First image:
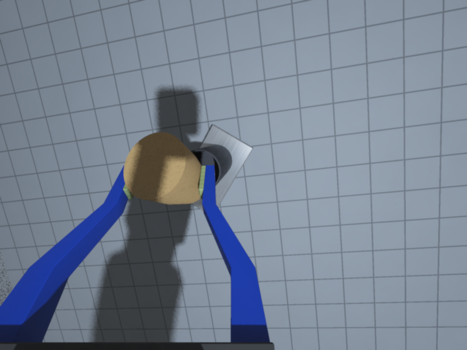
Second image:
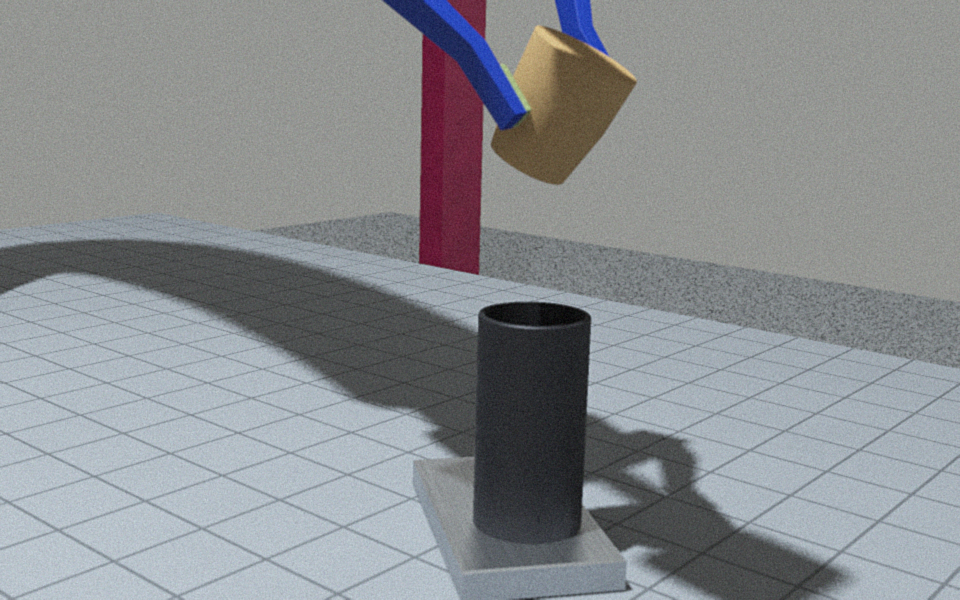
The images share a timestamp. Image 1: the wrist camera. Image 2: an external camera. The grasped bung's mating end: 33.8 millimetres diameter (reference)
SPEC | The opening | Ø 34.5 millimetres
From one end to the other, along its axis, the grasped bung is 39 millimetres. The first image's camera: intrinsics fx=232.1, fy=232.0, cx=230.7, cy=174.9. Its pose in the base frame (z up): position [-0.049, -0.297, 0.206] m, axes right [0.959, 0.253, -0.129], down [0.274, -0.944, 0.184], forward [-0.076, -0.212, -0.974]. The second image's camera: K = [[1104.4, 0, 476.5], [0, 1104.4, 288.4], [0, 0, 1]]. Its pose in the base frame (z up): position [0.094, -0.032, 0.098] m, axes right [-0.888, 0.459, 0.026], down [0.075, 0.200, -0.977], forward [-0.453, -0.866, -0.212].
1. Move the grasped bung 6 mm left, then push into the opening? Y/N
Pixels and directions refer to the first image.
No. Tilt the grasped bung's tail end 10° right and 26° down in the image, pivoting on its leading end. Then make that move, and push it straight in.
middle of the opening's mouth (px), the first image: (199, 170)
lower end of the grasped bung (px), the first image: (189, 183)
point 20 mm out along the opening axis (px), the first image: (193, 175)
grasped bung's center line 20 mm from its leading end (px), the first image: (173, 175)
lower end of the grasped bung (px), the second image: (527, 162)
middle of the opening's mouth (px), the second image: (534, 313)
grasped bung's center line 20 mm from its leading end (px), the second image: (557, 108)
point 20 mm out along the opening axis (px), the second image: (536, 255)
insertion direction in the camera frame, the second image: [-0.03, 0.98, 0.21]
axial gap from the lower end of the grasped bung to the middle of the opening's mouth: 51 mm
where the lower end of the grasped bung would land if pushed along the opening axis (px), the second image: (522, 316)
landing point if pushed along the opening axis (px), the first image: (207, 170)
